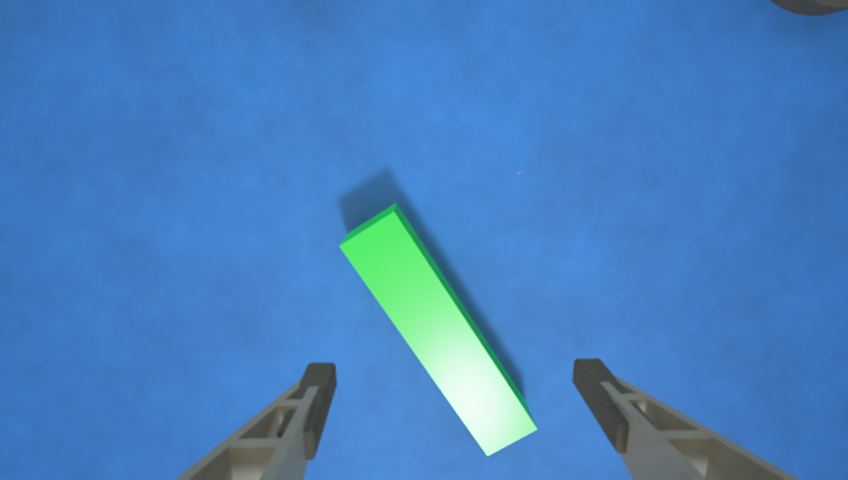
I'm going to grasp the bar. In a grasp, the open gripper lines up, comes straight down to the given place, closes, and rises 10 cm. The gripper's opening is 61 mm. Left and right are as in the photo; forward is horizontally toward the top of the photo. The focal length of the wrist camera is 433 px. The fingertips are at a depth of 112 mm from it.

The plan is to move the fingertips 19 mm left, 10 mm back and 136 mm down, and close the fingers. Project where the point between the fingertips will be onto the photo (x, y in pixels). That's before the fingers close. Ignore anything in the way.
(398, 257)

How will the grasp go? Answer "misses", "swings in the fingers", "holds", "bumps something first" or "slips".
swings in the fingers

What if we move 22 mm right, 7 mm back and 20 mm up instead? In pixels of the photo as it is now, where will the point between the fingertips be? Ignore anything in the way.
(564, 451)

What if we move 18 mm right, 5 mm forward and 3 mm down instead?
(524, 347)
